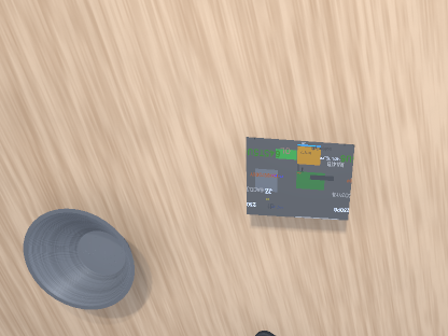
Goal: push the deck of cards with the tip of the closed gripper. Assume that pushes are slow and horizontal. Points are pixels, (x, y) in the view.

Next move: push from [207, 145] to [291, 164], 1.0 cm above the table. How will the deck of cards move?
It slides, and turns clockwise by about 10° (seen from above).
